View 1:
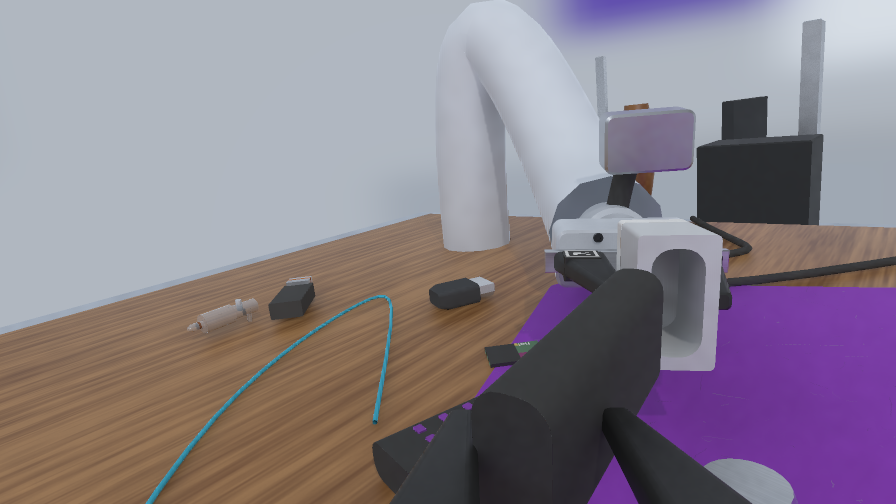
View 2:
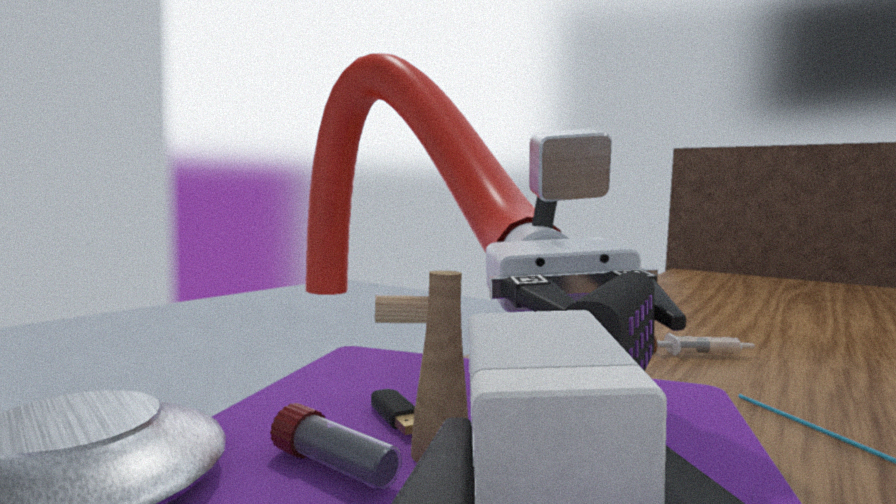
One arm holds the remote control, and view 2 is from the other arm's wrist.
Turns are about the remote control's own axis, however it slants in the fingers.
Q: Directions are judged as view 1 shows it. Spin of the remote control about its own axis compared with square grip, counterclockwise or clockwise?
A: Counterclockwise

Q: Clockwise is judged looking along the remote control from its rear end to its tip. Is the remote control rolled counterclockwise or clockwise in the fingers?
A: Counterclockwise
